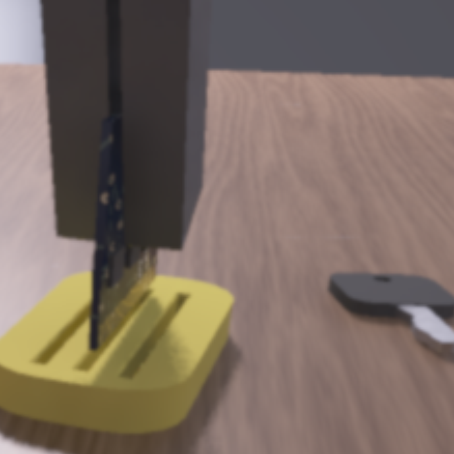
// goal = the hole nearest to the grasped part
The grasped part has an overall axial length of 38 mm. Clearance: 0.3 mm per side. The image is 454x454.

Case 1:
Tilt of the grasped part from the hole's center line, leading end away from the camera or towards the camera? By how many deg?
towards, 2°
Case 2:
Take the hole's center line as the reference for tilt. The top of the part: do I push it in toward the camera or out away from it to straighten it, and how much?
In toward the camera, 2 degrees
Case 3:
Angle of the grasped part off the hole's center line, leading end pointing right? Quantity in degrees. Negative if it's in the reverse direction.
+1
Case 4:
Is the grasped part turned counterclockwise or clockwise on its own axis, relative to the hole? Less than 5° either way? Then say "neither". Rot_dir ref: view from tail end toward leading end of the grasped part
neither
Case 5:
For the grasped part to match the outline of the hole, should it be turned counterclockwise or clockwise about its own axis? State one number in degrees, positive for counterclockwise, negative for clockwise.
-1
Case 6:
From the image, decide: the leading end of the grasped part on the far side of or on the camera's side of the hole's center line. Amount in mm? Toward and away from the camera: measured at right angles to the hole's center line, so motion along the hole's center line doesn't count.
camera's side, 1.0 mm
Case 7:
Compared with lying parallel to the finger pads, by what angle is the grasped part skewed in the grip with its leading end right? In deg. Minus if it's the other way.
+2
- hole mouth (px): (117, 325)
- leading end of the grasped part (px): (125, 311)
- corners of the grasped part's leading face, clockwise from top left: (147, 279), (155, 279), (97, 350), (88, 349)
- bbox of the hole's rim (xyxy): [74, 288, 153, 371]
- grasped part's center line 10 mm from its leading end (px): (128, 258)
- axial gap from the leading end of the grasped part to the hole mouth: 3.2 mm
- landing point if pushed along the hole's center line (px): (123, 327)
